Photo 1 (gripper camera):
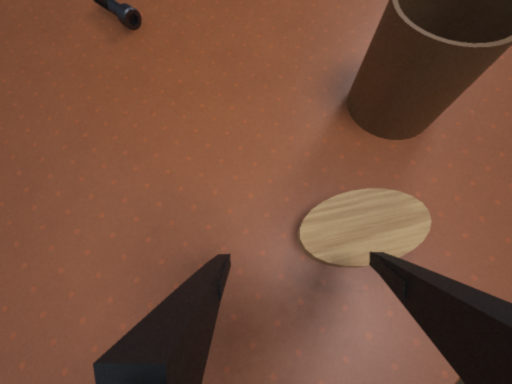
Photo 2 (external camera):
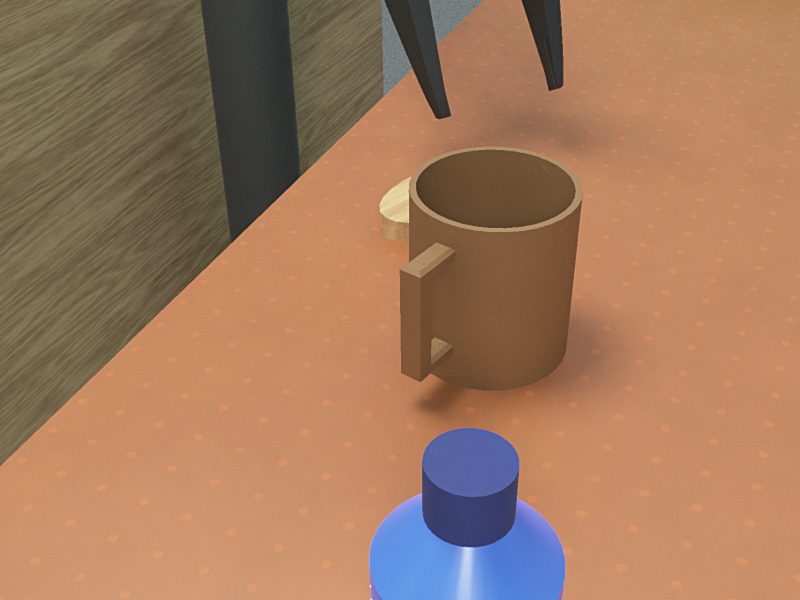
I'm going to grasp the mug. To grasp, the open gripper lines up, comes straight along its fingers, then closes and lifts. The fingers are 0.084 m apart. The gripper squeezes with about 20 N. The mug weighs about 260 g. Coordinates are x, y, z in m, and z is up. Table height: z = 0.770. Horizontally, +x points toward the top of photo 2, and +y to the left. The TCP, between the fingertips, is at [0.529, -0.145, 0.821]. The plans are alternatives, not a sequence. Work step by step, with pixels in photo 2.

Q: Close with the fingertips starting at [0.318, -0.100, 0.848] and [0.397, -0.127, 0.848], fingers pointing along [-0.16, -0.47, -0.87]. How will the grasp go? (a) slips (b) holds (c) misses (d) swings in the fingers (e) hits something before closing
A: Open fingertips: [448, 235] and [491, 159]
Their height above the table: 0.078 m
Way in: a finger hits the mug at [420, 199].
Answer: e

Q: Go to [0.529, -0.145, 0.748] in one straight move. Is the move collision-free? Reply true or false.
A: Path of the gripper's tip: [501, 103] to [496, 197]
Height above the table: 0.051 m to -0.022 m
After 0.036 m, a finger hits the oval wooden block at [439, 166].
Answer: false
